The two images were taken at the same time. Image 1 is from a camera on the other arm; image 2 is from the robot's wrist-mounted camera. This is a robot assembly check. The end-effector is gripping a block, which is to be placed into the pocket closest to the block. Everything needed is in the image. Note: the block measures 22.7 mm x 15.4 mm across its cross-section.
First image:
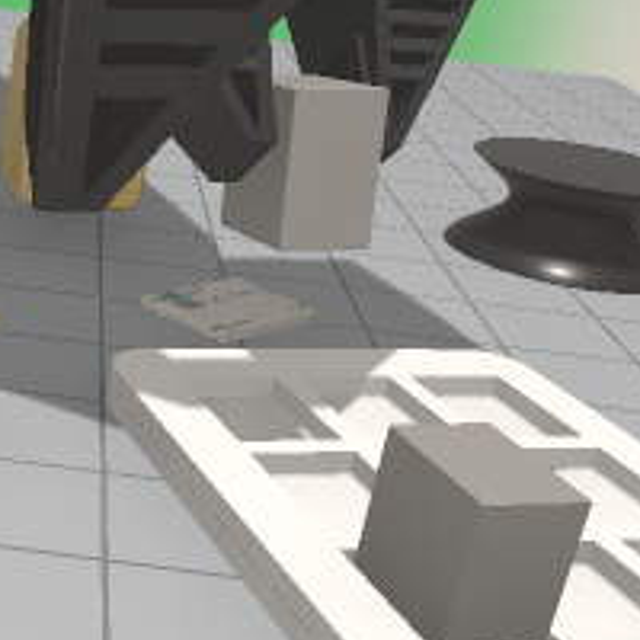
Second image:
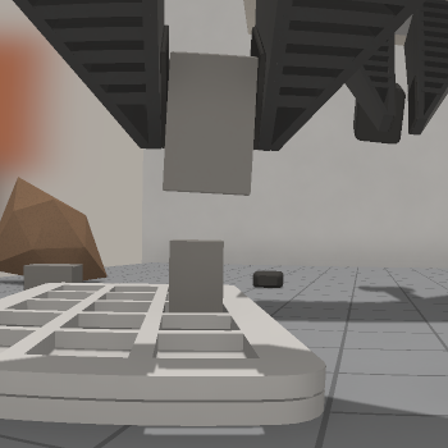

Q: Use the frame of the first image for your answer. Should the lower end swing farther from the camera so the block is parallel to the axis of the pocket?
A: Yes

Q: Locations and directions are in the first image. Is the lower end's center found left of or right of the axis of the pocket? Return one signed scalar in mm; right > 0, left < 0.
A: 0

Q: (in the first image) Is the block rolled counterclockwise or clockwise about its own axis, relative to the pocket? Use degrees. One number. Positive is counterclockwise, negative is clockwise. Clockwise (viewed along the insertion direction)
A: -1

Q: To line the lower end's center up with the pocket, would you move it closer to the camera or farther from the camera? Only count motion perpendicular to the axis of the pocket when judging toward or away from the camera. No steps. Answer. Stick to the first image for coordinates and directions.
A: Closer
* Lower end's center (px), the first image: (291, 237)
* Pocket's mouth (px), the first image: (258, 407)
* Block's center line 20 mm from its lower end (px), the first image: (305, 112)
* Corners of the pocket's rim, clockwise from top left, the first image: (178, 377), (275, 376), (343, 439), (238, 441)
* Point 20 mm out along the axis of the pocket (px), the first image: (281, 298)
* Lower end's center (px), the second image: (204, 190)
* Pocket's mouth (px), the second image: (203, 344)
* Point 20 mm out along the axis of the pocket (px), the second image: (204, 243)
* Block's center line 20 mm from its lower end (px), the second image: (210, 88)
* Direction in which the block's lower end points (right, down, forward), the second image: [-0.06, 0.99, 0.13]
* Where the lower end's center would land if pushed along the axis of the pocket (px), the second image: (202, 345)
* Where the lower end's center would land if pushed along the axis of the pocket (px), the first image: (256, 405)
